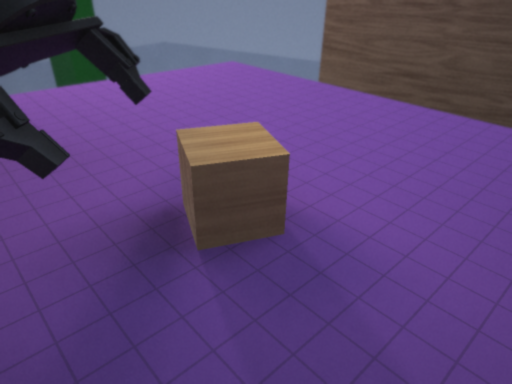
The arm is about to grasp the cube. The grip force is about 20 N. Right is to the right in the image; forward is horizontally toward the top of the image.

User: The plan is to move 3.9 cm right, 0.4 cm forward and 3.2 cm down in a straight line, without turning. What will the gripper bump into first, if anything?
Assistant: Nothing
